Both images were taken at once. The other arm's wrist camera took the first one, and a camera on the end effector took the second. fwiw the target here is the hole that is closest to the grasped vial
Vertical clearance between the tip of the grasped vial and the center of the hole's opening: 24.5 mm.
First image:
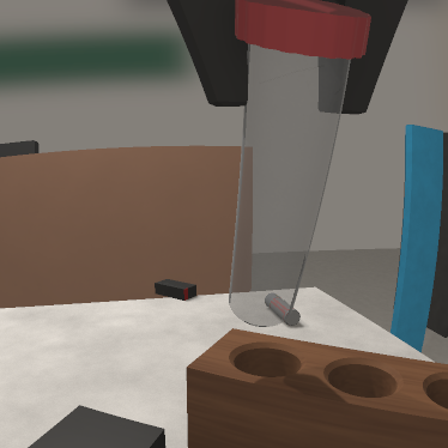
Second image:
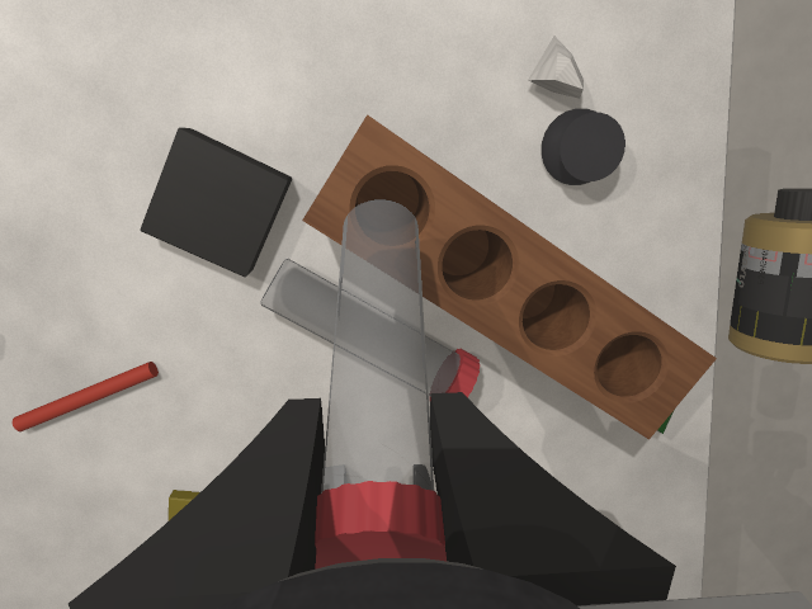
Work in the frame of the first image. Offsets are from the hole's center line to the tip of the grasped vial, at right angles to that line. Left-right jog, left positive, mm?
-3.8 mm
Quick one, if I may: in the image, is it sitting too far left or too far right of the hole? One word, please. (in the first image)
left
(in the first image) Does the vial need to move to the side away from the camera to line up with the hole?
Yes
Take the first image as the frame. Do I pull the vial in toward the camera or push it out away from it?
Push it out away from the camera, 4.4 mm.
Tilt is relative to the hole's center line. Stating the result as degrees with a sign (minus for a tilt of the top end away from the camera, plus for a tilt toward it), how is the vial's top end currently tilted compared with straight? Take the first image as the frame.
+31°
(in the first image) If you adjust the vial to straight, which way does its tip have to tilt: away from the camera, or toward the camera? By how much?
Toward the camera, 31 degrees
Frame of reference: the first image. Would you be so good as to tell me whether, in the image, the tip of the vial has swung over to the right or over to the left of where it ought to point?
It has swung 6° over to the left.
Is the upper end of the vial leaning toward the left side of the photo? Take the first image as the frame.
No
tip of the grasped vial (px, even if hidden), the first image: x=260, y=302
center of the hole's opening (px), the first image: x=267, y=357
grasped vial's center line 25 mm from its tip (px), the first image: x=270, y=252
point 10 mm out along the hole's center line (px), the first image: x=269, y=334
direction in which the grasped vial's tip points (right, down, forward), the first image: [0.02, 0.67, 0.74]
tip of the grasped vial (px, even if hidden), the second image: x=380, y=228
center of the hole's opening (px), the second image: x=392, y=209
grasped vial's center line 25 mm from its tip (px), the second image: x=380, y=284
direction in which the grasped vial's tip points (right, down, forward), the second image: [-0.02, -0.74, 0.67]
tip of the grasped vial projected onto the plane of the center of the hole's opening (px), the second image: x=379, y=218
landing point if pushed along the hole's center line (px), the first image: x=257, y=362
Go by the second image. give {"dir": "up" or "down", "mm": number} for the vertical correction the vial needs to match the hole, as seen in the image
{"dir": "up", "mm": 3.2}
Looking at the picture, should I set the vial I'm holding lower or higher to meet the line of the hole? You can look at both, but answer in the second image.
higher
